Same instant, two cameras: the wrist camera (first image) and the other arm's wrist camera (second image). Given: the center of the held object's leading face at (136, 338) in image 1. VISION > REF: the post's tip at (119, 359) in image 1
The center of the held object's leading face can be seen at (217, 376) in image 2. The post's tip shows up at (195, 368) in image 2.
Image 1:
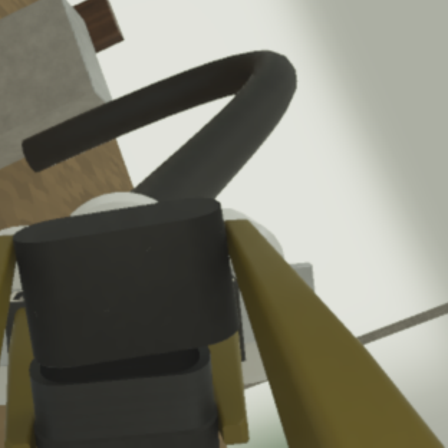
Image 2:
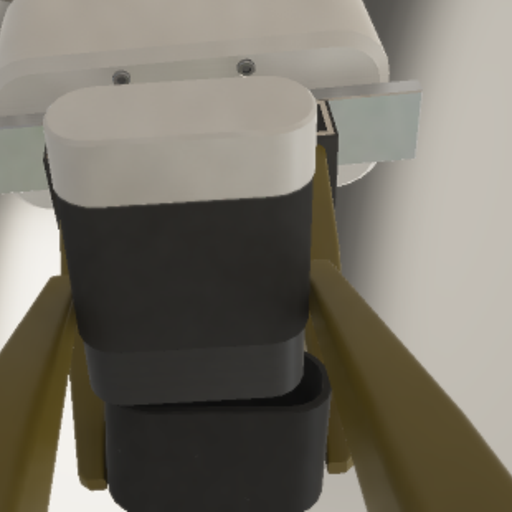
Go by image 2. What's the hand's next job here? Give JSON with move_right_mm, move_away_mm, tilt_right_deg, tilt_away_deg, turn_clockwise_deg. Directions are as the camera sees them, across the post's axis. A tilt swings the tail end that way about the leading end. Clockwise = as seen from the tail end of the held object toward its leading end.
{"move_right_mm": -3.7, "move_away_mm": -3.4, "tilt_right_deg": 4, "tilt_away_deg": 9, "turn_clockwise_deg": 0}
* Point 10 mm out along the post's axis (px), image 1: (115, 315)
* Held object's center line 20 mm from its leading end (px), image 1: (120, 240)
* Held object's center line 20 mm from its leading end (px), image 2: (214, 460)
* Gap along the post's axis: 6.4 mm
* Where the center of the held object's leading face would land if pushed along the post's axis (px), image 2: (216, 352)
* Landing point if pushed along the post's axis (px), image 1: (138, 367)
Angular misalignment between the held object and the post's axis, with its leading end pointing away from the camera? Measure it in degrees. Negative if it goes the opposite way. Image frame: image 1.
-9
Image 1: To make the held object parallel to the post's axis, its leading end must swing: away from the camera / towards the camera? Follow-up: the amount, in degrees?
Away, 9°
